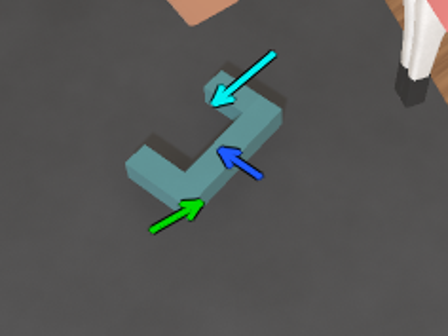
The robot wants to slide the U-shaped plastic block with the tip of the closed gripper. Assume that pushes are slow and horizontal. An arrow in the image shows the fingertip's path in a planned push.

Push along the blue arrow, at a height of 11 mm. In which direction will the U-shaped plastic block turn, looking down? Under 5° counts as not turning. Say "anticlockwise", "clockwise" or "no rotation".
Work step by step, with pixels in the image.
The push goes from (259, 176) to (221, 150).
In the image, it goes mostly left.
The center of mass is at (213, 147).
The push's line passes through the center of mass.
Pushing left, through the center of mass, slides it with almost no turn.
Answer: no rotation
